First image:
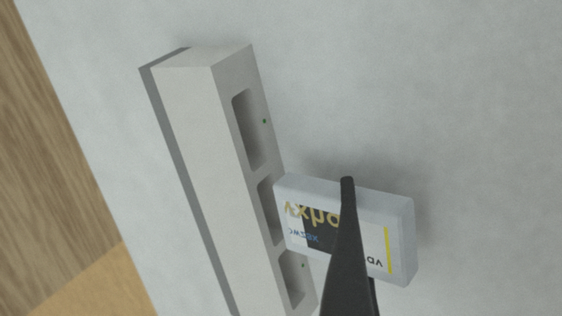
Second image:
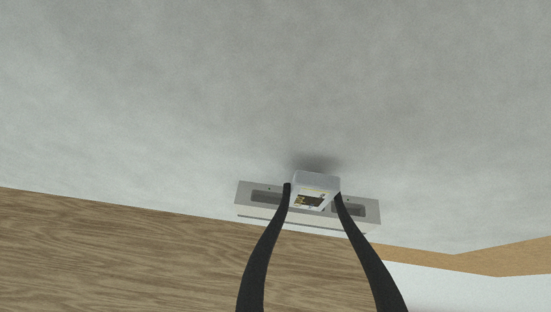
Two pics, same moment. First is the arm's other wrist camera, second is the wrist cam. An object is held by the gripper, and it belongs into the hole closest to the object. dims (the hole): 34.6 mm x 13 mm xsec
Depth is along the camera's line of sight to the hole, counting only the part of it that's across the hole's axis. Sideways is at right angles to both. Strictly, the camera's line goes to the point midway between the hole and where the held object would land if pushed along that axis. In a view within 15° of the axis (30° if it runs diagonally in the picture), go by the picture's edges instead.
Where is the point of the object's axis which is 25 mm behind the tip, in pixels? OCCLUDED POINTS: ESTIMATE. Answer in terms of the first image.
x=336, y=224
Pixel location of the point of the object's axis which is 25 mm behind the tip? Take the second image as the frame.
x=309, y=194
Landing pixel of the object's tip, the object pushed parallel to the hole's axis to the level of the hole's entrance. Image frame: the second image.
x=301, y=207
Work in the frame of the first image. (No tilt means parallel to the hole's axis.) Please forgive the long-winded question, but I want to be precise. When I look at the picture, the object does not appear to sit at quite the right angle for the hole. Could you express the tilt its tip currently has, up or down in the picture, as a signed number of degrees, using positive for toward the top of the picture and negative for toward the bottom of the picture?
+3°
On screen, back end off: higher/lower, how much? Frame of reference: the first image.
Lower, 3°
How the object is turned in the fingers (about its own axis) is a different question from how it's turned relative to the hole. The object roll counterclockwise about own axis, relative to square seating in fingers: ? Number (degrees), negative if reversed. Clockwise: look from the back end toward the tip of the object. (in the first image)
-2
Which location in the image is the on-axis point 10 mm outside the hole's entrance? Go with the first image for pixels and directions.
x=291, y=213
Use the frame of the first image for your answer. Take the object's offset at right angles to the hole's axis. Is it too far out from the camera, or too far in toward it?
Too far in toward the camera, 7.9 mm.
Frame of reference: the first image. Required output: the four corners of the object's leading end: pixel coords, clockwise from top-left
x=272, y=185, x=286, y=173, x=299, y=233, x=286, y=246
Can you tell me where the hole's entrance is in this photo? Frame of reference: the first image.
x=273, y=210
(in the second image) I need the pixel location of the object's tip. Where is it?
x=303, y=202
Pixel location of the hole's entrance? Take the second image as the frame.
x=307, y=202
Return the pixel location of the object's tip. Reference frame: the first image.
x=286, y=210
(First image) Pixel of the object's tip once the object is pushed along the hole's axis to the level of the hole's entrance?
x=263, y=206
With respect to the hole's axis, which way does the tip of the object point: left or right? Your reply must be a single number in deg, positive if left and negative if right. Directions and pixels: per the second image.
3
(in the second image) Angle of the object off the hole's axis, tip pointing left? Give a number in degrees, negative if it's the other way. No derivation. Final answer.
3
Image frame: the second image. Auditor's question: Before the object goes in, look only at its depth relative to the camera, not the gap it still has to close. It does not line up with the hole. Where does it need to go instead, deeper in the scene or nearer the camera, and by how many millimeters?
Deeper in the scene, 7.1 mm
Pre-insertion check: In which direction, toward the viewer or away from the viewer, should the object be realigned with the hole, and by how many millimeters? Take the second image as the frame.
Away from the viewer, 7.1 mm
